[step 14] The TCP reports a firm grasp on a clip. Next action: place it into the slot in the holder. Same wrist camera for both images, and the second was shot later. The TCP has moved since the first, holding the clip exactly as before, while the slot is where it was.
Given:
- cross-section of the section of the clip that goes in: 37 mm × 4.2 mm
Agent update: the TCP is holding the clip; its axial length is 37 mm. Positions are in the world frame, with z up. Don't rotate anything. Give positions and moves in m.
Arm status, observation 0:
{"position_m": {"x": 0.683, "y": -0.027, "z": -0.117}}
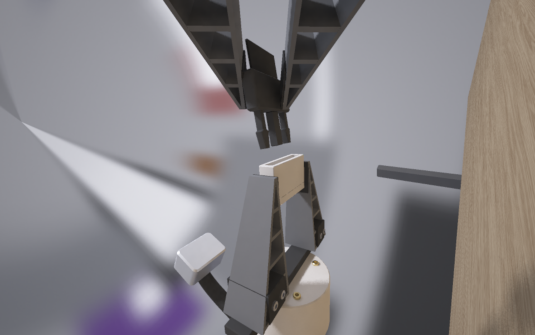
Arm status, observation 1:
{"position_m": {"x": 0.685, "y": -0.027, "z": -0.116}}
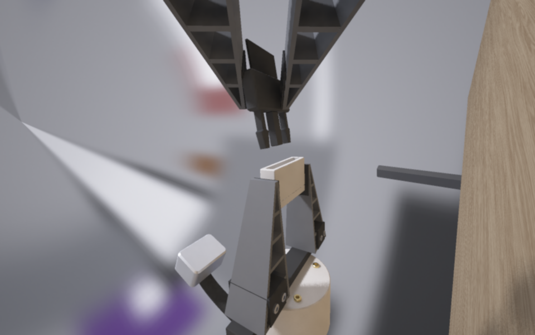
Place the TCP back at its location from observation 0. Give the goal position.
{"x": 0.683, "y": -0.027, "z": -0.117}
